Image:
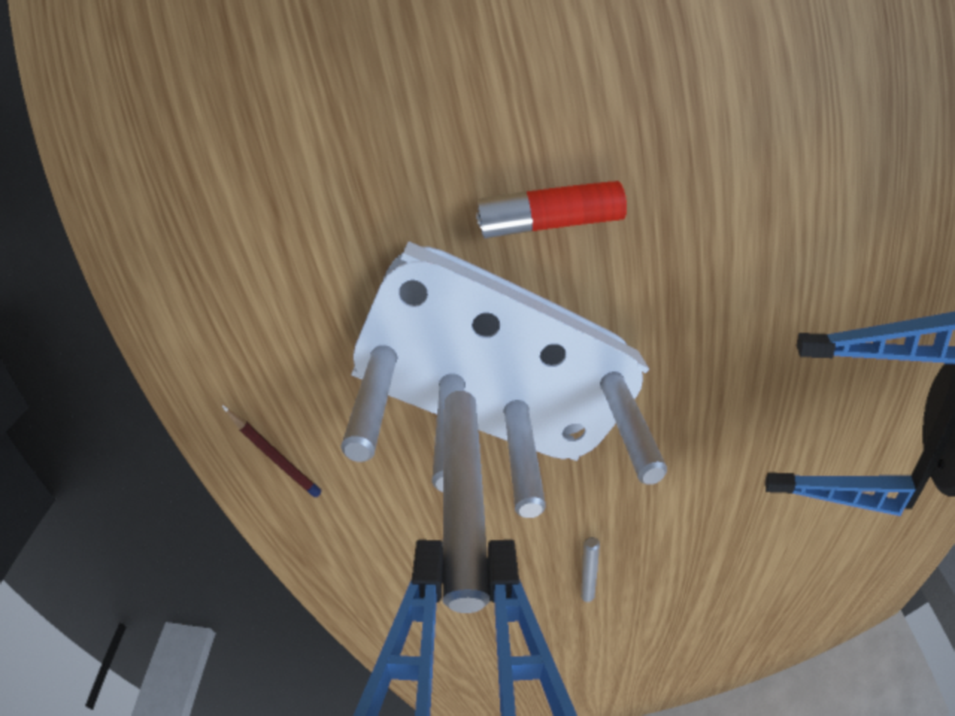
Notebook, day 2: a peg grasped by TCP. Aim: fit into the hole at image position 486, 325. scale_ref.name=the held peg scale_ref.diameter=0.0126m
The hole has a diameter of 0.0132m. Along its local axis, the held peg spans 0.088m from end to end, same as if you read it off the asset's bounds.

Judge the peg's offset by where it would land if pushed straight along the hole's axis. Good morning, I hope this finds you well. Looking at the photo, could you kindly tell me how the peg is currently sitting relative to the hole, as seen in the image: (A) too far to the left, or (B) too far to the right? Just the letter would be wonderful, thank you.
A
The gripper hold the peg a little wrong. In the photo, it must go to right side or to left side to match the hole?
Right side
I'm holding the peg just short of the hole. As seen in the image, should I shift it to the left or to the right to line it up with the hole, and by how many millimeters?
To the right, 12.0 mm
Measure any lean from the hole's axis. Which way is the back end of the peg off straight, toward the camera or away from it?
Away from the camera, by 2°.
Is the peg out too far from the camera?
Yes
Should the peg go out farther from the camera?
No
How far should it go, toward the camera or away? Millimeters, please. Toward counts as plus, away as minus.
+12.6 mm
